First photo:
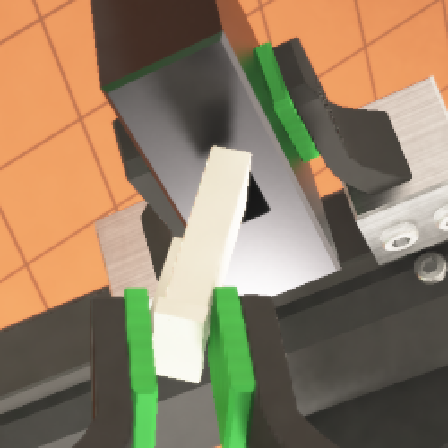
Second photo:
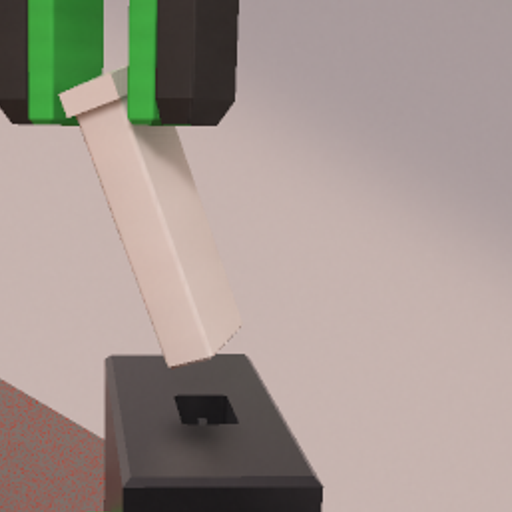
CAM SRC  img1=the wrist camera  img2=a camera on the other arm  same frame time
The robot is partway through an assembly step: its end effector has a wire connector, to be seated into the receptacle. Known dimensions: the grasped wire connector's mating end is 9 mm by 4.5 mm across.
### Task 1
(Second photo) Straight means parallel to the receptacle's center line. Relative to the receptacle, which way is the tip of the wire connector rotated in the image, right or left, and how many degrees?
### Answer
Right, 21 degrees
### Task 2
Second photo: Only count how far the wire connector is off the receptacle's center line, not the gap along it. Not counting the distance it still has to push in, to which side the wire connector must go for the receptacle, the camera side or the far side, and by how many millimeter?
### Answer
To the camera side, 6.1 mm.
